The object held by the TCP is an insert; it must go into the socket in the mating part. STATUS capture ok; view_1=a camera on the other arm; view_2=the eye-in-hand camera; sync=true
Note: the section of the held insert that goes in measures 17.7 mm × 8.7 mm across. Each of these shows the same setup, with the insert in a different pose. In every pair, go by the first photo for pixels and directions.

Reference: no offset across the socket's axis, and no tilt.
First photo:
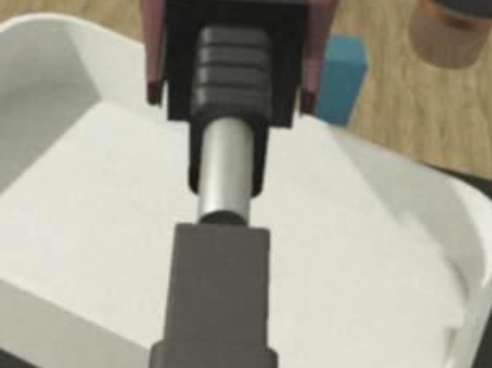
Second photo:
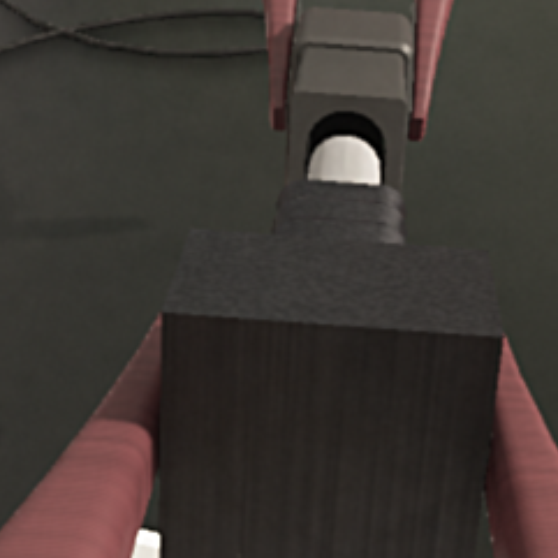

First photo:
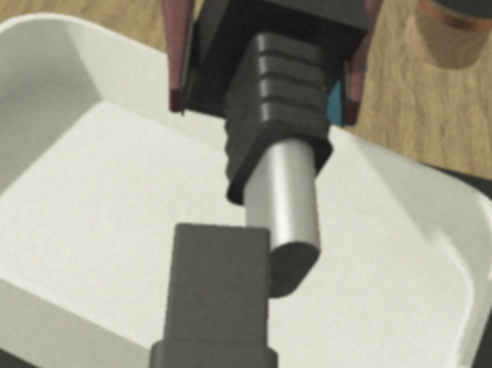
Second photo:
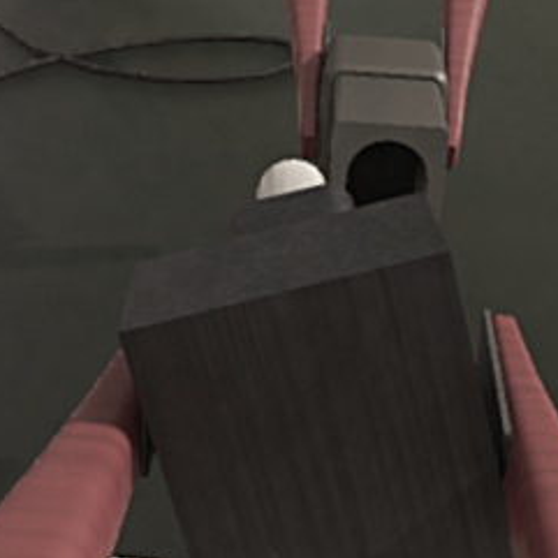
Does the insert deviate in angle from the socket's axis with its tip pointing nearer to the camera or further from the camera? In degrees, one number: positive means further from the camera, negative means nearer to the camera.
5
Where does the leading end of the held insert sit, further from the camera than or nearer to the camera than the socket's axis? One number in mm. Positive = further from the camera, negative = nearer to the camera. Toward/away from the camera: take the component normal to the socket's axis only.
1.9
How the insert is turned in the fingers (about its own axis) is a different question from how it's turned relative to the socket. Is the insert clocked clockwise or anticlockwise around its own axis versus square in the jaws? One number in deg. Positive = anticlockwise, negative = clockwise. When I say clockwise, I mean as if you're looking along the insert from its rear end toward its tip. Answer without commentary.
17
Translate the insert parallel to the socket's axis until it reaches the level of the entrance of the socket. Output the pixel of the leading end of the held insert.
(283, 285)

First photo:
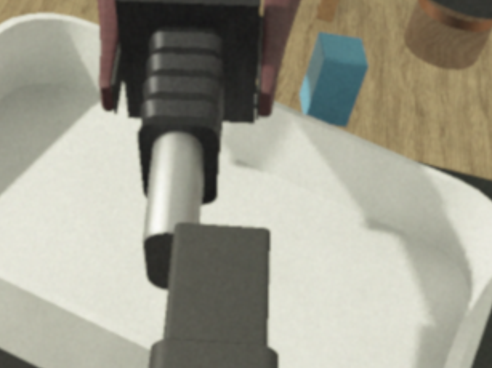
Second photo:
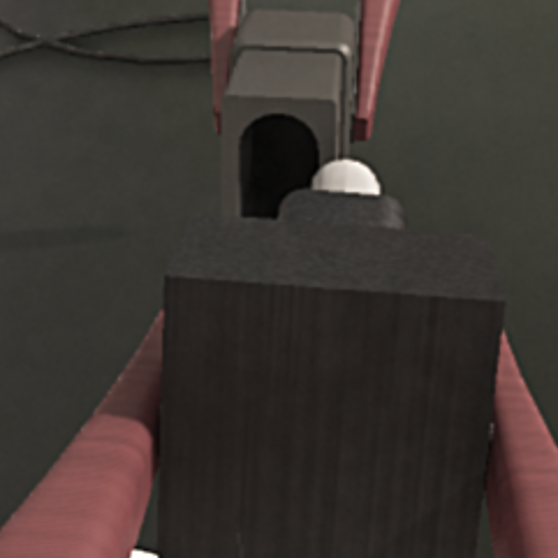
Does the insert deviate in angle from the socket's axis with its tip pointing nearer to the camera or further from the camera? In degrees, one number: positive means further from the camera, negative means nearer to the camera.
5
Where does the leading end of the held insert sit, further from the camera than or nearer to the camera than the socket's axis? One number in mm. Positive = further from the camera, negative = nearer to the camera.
3.6
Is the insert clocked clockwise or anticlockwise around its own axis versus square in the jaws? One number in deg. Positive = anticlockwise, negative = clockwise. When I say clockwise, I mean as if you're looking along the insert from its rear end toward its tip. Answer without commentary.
0
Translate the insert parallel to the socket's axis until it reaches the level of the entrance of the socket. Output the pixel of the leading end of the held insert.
(166, 285)
